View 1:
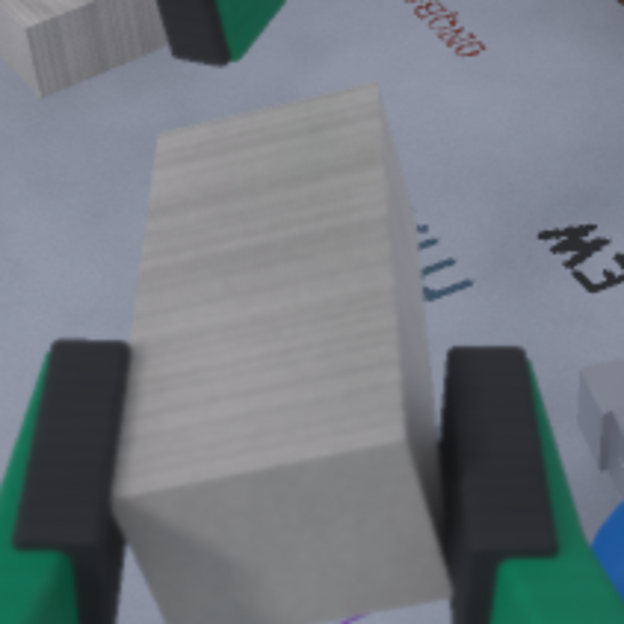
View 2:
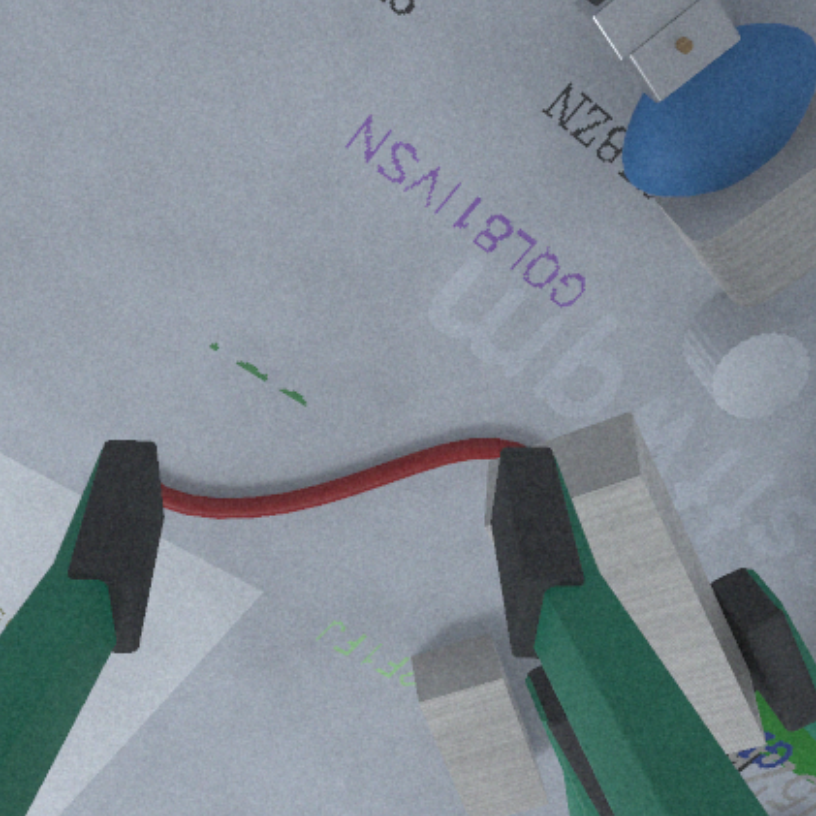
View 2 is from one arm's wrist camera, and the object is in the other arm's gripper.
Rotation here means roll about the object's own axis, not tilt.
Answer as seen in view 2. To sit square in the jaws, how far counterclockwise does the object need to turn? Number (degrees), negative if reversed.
+16.3
